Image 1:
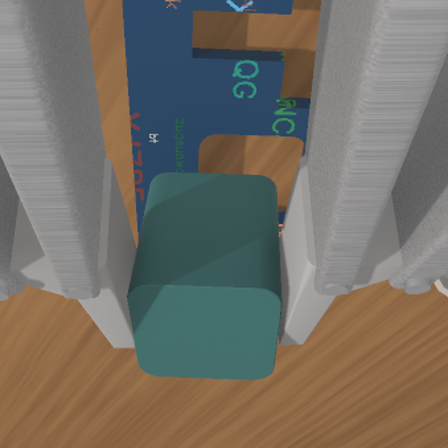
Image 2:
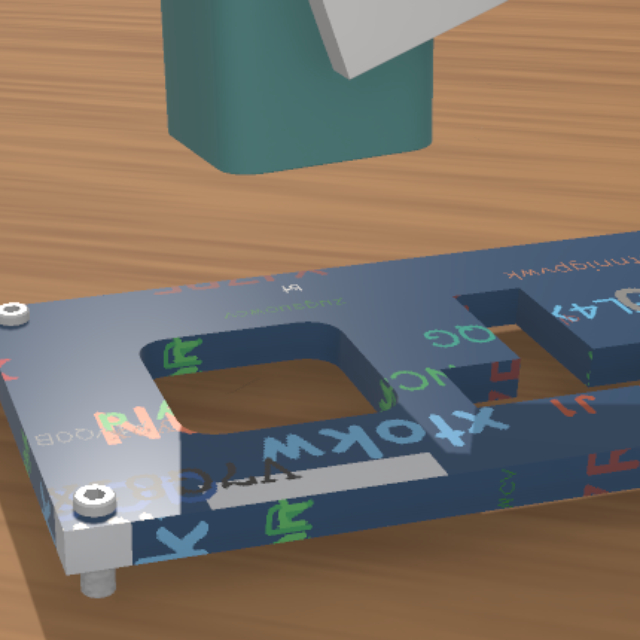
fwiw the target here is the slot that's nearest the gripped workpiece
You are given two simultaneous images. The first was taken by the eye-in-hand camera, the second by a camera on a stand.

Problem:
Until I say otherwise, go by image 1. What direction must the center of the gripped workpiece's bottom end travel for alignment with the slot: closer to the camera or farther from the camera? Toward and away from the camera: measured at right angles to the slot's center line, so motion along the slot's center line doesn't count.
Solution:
farther

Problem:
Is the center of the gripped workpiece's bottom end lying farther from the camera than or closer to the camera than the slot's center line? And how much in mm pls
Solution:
10.6 mm closer

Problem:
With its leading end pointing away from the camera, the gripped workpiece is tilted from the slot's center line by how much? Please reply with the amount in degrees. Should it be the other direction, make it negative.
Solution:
-1

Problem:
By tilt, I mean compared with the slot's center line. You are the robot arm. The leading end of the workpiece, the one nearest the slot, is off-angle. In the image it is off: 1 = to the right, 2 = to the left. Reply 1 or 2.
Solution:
1

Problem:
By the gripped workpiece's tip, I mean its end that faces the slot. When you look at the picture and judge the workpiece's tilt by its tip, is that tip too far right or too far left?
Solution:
The tip is too far right.

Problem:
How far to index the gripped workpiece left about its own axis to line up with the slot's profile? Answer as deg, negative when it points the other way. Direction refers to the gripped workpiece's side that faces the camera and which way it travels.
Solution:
-3

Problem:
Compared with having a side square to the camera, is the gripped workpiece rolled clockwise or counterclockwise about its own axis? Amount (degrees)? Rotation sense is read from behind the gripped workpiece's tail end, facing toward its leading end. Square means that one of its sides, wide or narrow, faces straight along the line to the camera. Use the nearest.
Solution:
4° counterclockwise
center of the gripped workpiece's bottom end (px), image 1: (213, 223)
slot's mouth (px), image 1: (249, 182)
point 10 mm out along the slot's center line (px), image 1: (251, 200)
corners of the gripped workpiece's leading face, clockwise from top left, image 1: (148, 171), (278, 174), (269, 268), (158, 265)
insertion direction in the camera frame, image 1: [-0.03, -0.73, 0.69]
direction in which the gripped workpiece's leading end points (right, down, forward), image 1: [0.04, -0.74, 0.67]
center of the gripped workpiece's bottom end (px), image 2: (295, 137)
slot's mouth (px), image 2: (264, 374)
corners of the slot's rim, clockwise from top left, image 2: (131, 343), (330, 318), (410, 408), (187, 439)
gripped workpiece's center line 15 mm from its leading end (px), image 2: (293, 41)
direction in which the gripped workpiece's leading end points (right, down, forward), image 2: [0.07, 0.90, 0.42]
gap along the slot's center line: 34.1 mm
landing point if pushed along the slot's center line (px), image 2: (290, 334)
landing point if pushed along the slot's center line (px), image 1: (211, 158)

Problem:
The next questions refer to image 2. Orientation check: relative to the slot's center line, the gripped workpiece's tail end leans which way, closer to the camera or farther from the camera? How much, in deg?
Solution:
3° farther
